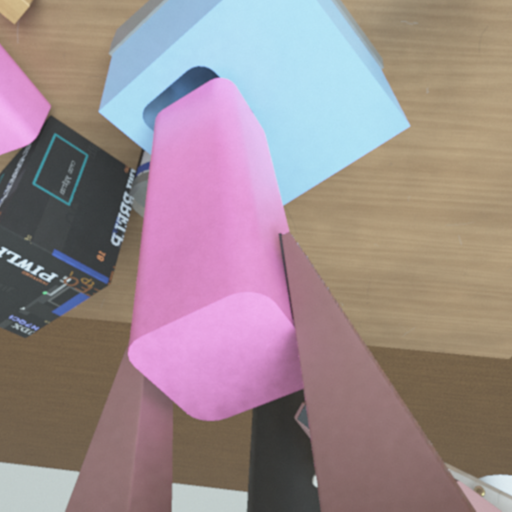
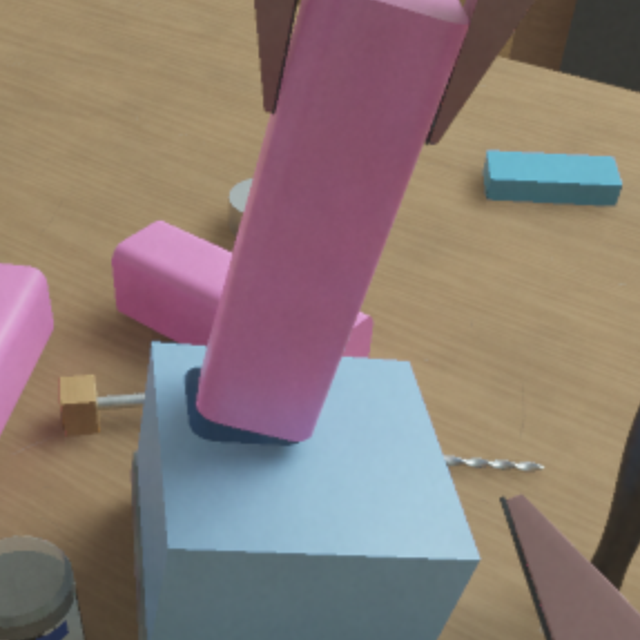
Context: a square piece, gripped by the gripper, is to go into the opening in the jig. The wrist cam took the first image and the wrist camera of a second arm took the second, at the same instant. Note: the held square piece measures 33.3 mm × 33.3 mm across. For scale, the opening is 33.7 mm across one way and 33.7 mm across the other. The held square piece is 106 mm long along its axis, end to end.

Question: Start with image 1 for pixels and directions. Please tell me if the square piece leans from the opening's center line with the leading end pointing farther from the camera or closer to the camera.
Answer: farther
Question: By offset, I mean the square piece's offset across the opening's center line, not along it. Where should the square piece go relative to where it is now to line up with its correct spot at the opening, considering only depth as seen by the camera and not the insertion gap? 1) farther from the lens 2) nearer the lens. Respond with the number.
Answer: 2
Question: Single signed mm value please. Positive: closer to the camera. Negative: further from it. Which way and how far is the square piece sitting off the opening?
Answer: -2
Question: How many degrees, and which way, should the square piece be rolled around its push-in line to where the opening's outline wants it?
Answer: 10° counterclockwise.
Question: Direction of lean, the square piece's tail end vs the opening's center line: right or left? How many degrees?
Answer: 1° right
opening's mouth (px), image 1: (198, 117)
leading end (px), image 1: (210, 131)
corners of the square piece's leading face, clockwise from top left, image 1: (147, 119), (226, 70), (271, 143), (197, 184)
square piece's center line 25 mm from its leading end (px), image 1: (213, 166)
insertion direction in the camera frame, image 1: [-0.01, -0.69, 0.72]
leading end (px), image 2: (256, 398)
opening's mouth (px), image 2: (243, 404)
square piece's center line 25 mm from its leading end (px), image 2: (281, 321)
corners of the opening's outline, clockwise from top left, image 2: (182, 364), (291, 372), (308, 447), (190, 440)
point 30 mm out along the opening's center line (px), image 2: (263, 318)
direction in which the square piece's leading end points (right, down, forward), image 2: [-0.24, 0.72, 0.65]
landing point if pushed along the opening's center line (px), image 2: (252, 415)
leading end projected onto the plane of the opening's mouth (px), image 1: (210, 122)
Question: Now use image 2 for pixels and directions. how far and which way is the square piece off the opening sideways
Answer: 3 mm right
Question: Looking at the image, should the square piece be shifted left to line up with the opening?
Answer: Yes
